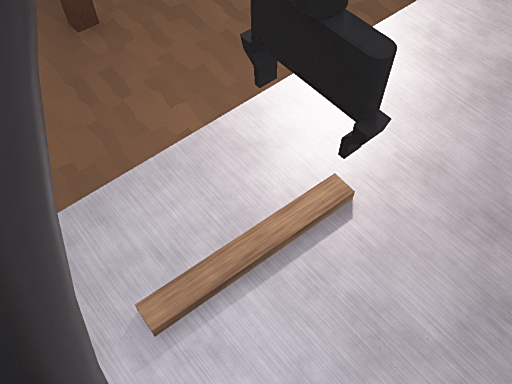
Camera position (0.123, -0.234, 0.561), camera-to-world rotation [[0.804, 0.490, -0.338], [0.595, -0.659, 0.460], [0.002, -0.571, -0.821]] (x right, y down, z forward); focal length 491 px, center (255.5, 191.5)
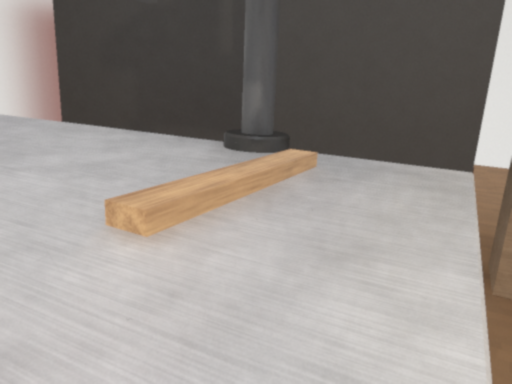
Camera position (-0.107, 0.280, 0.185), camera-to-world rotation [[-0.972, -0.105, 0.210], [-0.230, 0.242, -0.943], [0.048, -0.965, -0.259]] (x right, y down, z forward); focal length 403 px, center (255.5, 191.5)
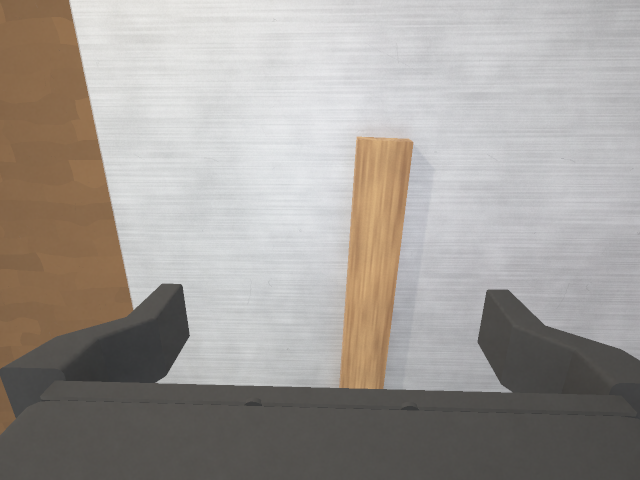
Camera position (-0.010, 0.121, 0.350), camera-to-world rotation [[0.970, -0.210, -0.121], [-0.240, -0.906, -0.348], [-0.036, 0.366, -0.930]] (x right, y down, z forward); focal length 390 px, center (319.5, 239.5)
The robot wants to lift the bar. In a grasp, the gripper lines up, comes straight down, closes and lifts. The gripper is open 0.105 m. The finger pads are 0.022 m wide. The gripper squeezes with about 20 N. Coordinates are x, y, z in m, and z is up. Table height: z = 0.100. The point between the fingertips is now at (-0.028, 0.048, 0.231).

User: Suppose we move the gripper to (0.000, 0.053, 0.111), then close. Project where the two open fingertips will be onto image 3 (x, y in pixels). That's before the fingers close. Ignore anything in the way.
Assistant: (292, 194) and (460, 196)

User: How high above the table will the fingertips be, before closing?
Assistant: 0.011 m

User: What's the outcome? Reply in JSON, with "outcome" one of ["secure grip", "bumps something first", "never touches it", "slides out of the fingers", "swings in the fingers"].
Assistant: {"outcome": "secure grip"}

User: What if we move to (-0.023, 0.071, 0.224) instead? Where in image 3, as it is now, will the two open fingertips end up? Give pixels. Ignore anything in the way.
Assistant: (183, 242) and (484, 246)

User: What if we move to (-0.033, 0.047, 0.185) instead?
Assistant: (213, 263) and (437, 266)
